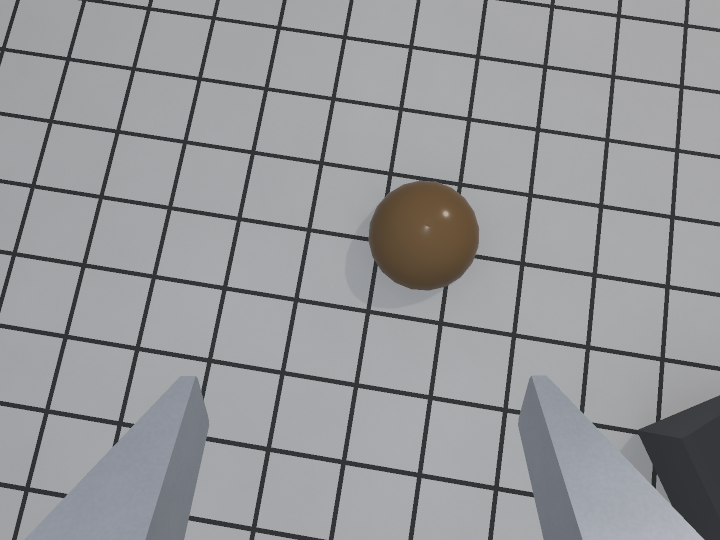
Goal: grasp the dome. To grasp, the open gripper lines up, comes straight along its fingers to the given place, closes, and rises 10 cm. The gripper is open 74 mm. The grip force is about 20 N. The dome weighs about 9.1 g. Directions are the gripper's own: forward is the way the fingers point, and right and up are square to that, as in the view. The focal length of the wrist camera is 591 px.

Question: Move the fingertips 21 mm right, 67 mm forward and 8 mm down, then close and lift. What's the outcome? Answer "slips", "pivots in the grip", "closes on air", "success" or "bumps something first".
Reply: slips
